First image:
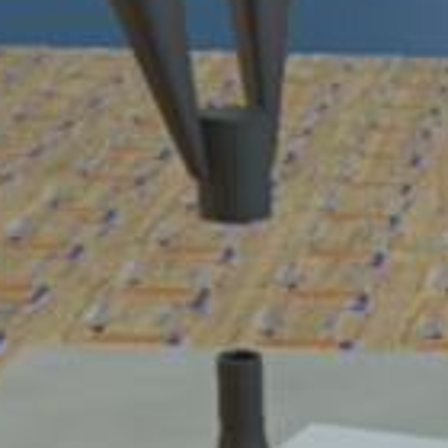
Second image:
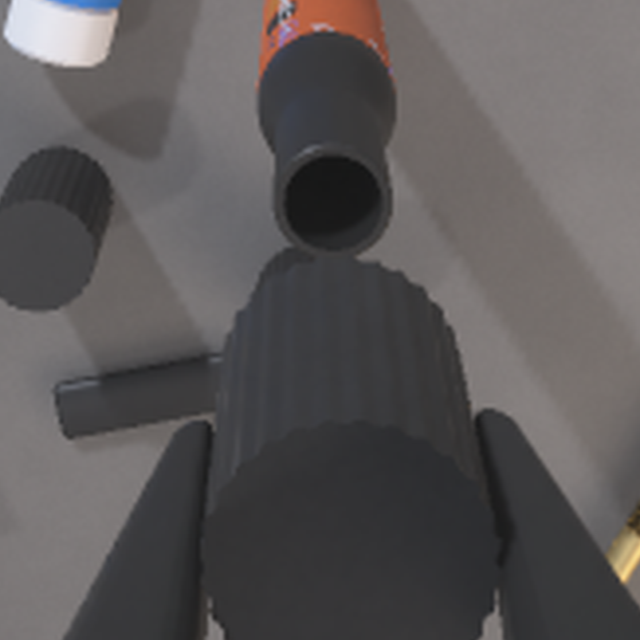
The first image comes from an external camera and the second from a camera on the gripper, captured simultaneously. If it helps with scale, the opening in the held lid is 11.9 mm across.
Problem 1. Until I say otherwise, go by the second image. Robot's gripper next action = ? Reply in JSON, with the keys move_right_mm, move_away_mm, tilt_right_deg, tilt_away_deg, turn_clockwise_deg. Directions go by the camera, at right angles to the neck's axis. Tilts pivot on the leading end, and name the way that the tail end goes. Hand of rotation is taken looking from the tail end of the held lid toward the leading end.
{"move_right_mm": 0.2, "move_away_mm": 0.2, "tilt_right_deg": 0, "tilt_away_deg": 0, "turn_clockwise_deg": 0}
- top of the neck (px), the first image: (239, 355)
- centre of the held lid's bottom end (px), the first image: (235, 215)
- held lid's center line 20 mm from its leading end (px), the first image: (232, 130)
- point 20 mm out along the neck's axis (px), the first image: (236, 275)
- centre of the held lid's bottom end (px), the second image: (340, 372)
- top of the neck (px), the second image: (333, 203)
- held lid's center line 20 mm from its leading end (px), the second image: (348, 523)
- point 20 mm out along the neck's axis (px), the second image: (338, 291)
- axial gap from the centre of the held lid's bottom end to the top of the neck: 34.6 mm
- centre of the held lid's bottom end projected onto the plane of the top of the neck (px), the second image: (330, 201)
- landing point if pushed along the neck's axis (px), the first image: (240, 355)

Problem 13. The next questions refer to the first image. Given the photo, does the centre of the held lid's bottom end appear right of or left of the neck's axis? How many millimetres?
right, 0.3 mm

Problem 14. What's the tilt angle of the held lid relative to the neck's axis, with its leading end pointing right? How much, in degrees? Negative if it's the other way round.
0
